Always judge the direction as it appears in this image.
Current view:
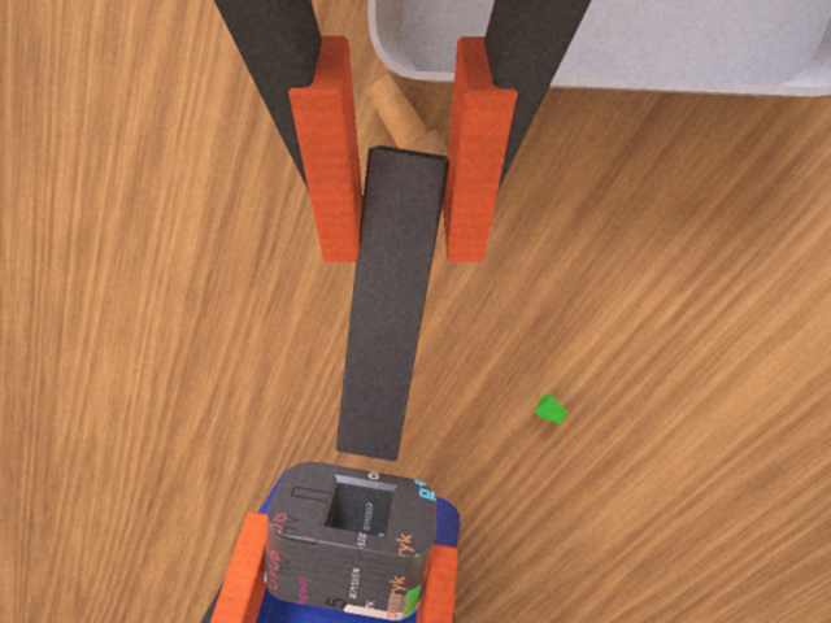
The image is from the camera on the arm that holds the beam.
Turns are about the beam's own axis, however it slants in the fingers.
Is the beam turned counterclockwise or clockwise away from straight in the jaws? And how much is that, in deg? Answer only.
clockwise, 5 deg

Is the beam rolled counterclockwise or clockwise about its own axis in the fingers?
clockwise
